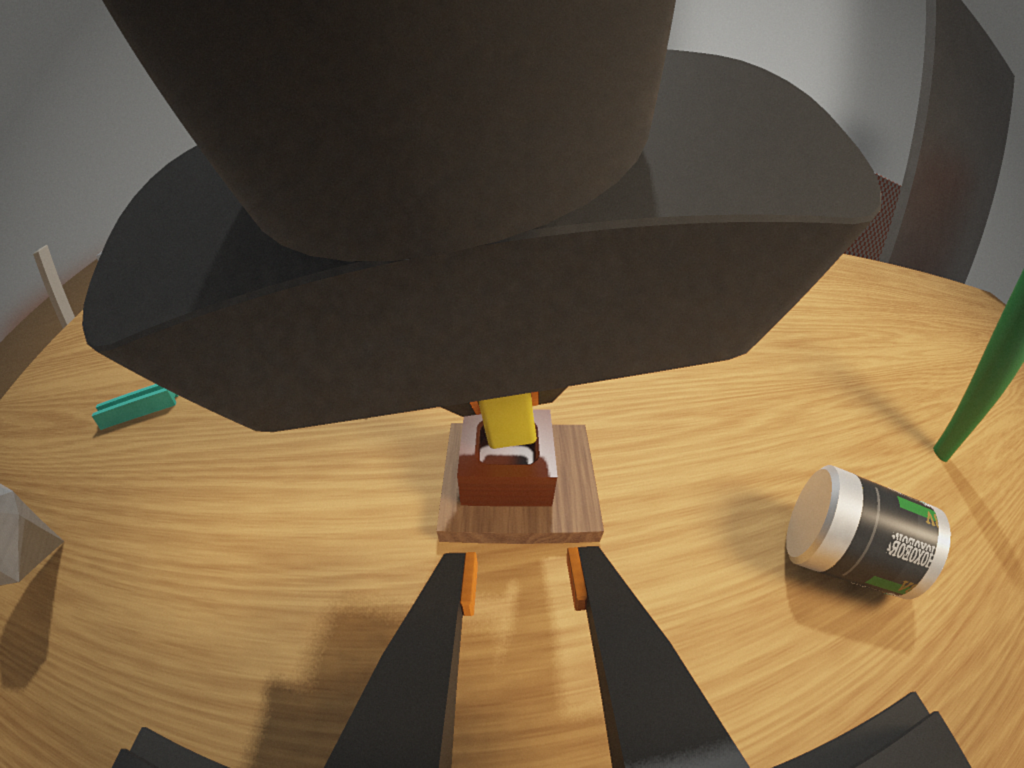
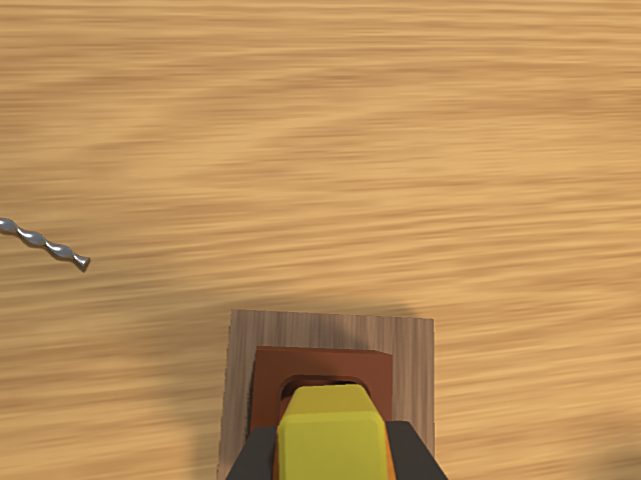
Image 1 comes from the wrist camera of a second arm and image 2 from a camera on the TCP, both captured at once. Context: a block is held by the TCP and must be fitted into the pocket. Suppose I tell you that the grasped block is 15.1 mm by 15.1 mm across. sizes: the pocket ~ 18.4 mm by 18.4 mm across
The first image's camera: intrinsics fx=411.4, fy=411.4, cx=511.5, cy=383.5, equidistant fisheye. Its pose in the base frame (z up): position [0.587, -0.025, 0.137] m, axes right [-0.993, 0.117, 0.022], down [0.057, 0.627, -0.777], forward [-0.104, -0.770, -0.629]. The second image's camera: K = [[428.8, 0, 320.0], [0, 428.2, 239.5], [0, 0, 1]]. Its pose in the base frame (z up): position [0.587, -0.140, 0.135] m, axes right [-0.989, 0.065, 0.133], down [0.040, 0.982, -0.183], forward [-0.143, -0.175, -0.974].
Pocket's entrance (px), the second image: [322, 425]
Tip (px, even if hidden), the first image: [511, 431]
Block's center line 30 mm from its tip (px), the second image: [333, 470]
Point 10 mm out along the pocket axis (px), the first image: [507, 418]
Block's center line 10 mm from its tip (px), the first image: [507, 408]
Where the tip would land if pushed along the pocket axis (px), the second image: [328, 419]

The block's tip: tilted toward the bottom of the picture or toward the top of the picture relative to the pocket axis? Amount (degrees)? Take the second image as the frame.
Down, 1 degree

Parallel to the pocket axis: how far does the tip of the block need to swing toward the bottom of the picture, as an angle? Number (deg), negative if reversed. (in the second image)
-1
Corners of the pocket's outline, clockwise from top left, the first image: [480, 420], [534, 421], [536, 462], [477, 461]
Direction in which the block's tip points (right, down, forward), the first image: [0.13, 0.77, 0.62]
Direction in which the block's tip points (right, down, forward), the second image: [0.01, 0.20, 0.98]

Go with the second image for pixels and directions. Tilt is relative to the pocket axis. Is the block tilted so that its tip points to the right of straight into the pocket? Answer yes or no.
yes

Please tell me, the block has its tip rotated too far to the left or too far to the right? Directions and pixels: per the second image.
Too far to the right.
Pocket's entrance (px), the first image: [507, 440]

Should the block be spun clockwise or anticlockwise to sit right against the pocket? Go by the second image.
clockwise

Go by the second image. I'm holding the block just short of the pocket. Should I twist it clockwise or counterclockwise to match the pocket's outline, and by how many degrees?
Clockwise, 5 degrees.
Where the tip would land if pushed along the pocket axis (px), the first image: [511, 437]
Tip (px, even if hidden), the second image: [330, 422]

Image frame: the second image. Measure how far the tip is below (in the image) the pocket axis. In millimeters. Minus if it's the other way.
-1.2

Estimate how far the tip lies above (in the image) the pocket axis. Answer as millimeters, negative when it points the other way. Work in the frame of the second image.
1.2

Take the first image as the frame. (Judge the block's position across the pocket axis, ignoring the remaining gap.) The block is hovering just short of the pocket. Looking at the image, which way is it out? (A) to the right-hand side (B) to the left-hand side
A
